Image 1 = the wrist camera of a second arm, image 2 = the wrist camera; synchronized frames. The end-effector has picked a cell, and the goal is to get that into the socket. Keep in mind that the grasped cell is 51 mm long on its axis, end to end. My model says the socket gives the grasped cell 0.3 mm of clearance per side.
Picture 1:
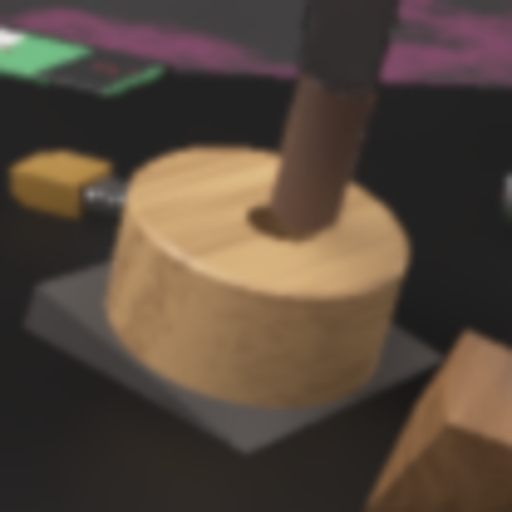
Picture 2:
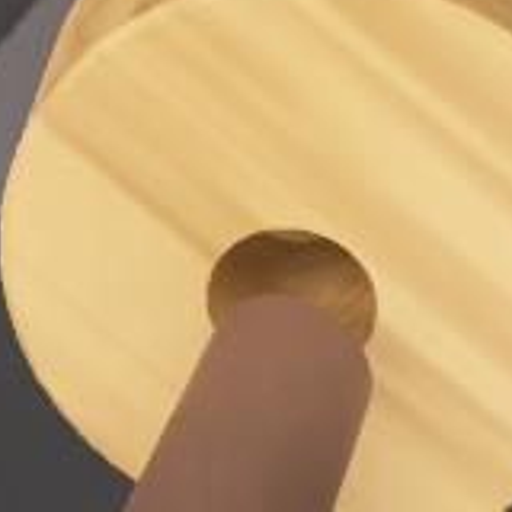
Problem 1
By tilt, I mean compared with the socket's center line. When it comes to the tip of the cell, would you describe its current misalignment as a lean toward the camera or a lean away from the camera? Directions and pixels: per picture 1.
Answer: Away
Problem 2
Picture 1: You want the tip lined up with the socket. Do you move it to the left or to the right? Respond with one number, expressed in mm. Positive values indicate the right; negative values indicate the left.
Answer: -3.5
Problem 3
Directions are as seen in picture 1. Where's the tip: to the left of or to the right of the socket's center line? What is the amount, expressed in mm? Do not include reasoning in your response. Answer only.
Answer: right, 3.5 mm
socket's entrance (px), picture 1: [282, 222]
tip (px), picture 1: [304, 208]
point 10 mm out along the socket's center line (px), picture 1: [293, 178]
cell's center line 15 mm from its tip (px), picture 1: [320, 149]
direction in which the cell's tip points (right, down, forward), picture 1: [-0.18, 0.81, 0.55]
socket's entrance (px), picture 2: [291, 303]
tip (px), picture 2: [290, 366]
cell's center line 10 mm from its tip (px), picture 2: [261, 437]
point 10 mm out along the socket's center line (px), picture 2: [287, 373]
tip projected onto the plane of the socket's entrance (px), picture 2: [292, 338]
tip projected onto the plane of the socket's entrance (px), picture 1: [299, 226]
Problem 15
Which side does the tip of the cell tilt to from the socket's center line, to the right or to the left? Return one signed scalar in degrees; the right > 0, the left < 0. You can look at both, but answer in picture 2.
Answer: 12
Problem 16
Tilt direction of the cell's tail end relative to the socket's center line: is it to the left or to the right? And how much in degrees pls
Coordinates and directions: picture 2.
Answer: left, 12°
